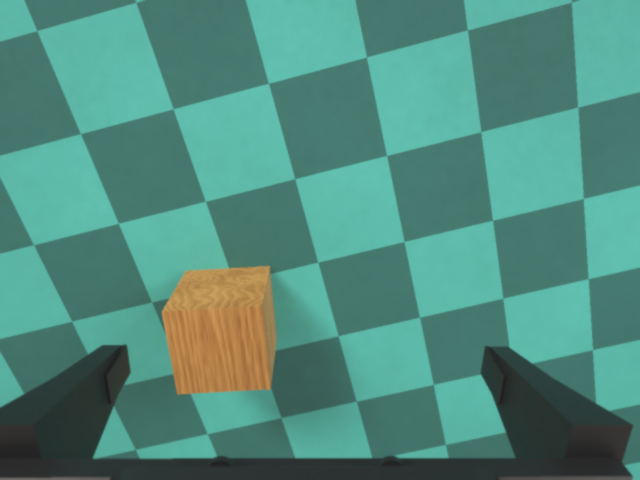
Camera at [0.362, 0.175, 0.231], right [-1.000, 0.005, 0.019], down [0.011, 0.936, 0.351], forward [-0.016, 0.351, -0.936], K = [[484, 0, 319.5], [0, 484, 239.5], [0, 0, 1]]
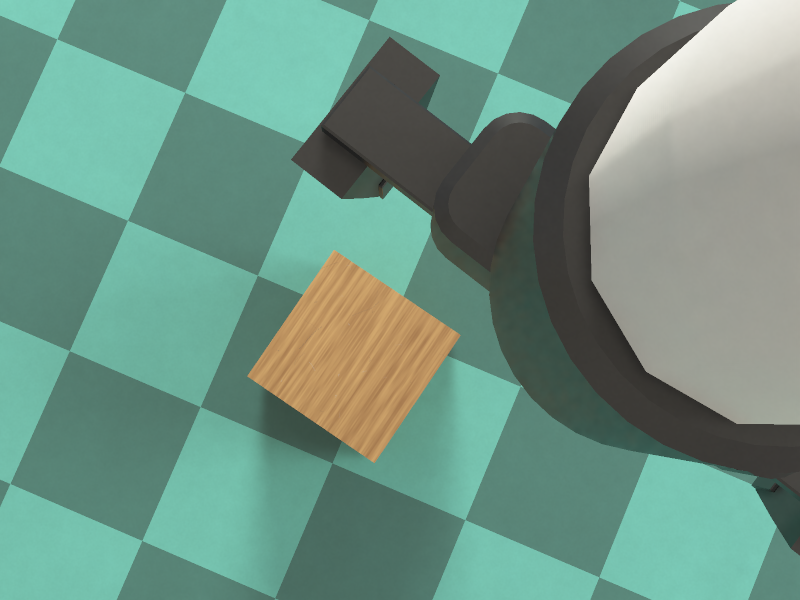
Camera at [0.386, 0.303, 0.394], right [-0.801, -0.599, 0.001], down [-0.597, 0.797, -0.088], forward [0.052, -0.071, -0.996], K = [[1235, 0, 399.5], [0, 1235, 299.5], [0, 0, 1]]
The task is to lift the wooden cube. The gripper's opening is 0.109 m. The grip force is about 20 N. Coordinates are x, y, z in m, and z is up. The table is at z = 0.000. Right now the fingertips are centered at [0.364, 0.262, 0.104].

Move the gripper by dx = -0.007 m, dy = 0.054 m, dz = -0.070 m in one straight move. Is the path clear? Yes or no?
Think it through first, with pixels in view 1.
Path of the gripper's tip: [307, 359] to [324, 370]
Height above the table: 0.104 m to 0.034 m
After 0.078 m, a finger hits the wooden cube at [203, 361].
Answer: No

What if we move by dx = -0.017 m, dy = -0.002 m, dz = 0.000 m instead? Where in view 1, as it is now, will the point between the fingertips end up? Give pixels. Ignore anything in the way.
[362, 354]

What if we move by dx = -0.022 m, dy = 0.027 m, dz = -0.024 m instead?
[366, 383]

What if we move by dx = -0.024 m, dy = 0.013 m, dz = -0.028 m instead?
[373, 345]
